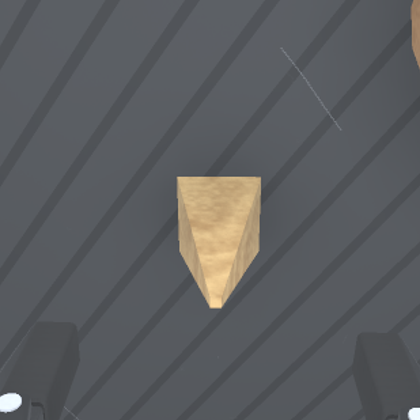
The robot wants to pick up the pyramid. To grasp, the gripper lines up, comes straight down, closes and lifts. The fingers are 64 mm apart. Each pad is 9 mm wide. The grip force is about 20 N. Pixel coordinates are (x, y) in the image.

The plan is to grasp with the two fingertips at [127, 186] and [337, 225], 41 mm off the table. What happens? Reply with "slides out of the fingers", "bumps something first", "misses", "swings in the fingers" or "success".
misses
